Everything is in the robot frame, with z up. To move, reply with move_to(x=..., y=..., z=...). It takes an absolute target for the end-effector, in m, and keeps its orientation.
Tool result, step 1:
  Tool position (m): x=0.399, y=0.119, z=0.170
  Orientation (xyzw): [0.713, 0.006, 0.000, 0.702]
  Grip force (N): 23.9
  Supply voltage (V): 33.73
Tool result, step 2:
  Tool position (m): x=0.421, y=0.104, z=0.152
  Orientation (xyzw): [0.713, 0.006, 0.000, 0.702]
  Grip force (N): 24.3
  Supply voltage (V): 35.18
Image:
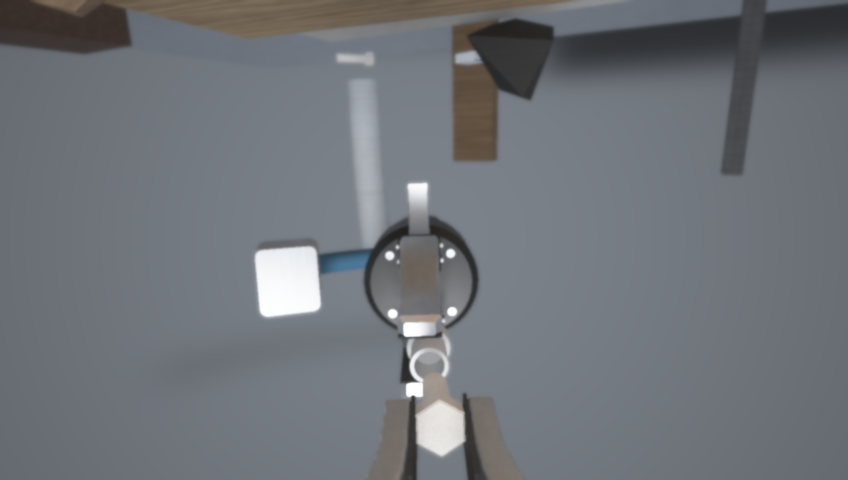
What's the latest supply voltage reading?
35.18 V
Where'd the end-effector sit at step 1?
x=0.399, y=0.119, z=0.170
